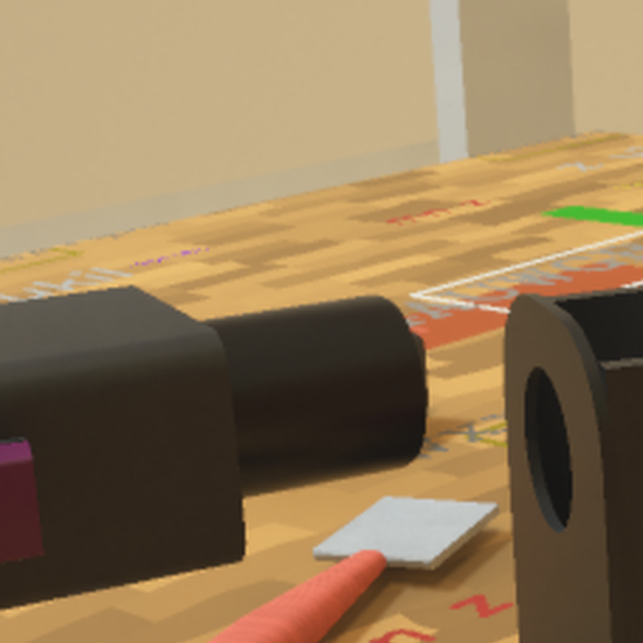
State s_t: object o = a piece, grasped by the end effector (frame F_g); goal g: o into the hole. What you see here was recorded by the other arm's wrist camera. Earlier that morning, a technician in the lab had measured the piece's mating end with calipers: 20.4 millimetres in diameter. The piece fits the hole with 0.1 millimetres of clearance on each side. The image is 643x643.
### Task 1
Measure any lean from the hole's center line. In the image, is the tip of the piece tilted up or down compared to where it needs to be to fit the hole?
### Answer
up
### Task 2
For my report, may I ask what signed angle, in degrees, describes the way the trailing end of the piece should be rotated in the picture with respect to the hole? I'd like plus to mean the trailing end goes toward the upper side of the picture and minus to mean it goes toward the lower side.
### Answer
+2°
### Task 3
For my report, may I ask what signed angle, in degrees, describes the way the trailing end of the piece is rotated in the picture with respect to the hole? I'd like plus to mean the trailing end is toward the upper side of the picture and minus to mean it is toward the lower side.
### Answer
-2°
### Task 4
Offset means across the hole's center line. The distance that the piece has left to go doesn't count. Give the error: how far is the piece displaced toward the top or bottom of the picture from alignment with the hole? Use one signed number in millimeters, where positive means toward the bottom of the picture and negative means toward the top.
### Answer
-10.6 mm
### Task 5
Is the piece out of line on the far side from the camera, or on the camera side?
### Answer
On the camera side, 11.0 mm.
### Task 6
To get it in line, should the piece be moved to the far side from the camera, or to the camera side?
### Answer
To the far side from the camera, 11.0 mm.
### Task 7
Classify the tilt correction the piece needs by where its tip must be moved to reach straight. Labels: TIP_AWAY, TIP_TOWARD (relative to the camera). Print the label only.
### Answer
TIP_TOWARD
